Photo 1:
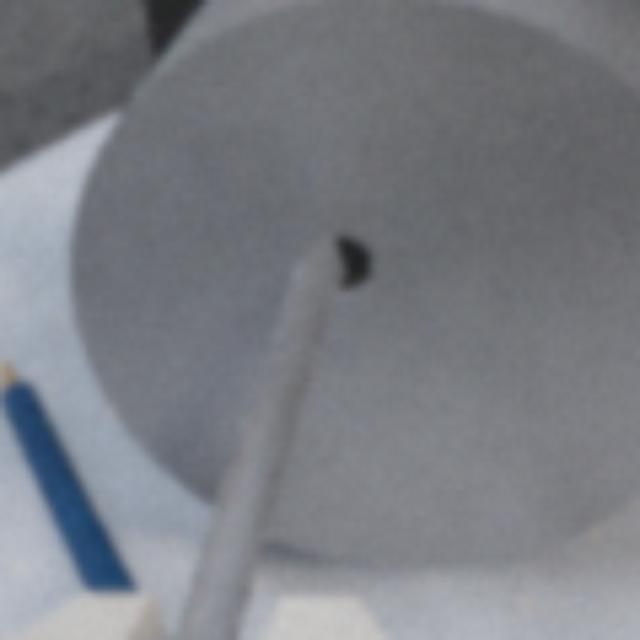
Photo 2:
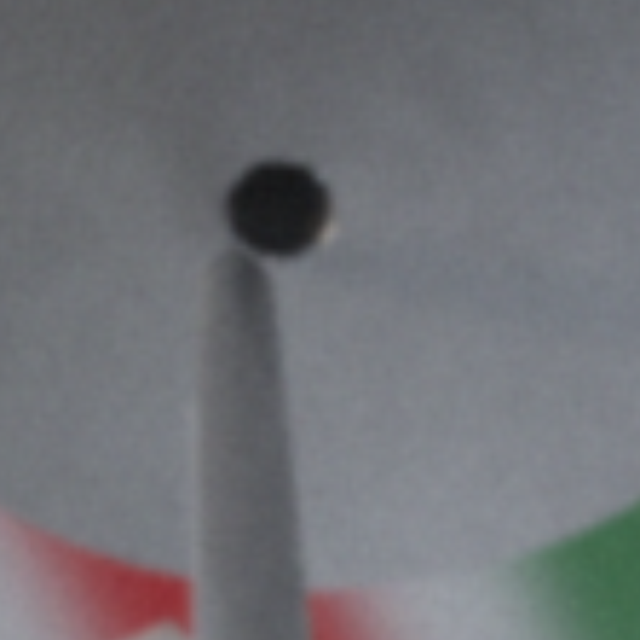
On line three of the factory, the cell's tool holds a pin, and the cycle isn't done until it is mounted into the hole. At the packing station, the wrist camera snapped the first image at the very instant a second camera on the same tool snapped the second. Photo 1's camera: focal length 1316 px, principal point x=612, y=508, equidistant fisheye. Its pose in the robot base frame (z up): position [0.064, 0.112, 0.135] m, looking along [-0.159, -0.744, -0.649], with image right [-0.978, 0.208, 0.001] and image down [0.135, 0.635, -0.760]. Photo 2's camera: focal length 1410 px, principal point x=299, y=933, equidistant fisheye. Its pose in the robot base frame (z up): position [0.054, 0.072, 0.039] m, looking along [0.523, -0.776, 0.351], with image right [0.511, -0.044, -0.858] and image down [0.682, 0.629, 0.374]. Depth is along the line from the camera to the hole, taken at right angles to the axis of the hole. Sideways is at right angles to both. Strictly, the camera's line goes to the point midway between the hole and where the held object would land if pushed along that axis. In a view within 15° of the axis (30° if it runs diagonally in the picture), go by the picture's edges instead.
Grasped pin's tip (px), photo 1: x=332, y=235
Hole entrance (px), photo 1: x=342, y=265
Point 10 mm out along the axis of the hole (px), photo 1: x=329, y=307
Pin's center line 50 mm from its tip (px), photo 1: x=249, y=495
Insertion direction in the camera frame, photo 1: [-0.01, -0.65, 0.76]
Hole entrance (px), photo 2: x=279, y=211
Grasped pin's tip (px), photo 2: x=233, y=250
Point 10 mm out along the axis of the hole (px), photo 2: x=286, y=260
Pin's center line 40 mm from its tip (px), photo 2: x=247, y=534
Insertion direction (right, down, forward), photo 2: [-0.06, -0.75, 0.66]
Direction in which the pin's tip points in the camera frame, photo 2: [-0.06, -0.75, 0.66]
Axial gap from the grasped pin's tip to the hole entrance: 0.2 mm
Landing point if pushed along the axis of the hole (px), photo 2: x=233, y=249
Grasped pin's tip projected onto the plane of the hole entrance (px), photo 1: x=332, y=234

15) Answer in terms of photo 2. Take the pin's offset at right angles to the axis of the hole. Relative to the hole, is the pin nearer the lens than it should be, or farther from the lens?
Farther

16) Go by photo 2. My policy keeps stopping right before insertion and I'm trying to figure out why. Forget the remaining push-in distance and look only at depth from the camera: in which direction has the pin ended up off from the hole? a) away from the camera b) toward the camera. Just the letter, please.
a

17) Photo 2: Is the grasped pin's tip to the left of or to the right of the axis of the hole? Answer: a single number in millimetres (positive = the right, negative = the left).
-3.7

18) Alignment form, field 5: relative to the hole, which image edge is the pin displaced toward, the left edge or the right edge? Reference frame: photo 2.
Left edge

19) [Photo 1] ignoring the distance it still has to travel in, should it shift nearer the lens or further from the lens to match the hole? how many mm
further from the lens, 3.9 mm
